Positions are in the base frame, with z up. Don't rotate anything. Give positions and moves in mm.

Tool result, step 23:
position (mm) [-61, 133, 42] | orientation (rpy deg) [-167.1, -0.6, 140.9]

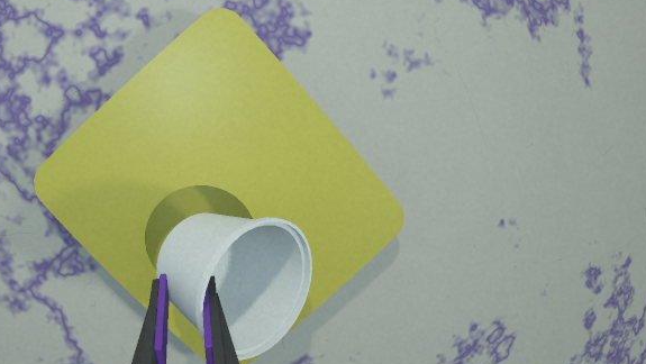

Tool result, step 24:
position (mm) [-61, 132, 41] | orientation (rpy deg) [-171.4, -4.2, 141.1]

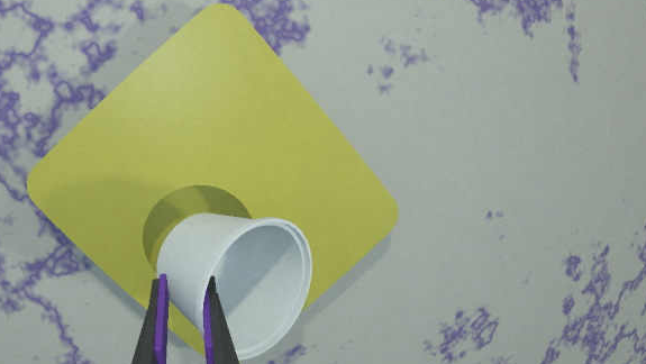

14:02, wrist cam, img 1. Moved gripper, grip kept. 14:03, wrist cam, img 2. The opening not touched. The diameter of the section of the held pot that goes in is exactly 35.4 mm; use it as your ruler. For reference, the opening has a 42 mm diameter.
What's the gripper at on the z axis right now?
41 mm

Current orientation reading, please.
[-171.4, -4.2, 141.1]

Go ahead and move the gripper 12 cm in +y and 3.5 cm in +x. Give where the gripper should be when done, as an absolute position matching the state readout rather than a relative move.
[-26, 252, 41]
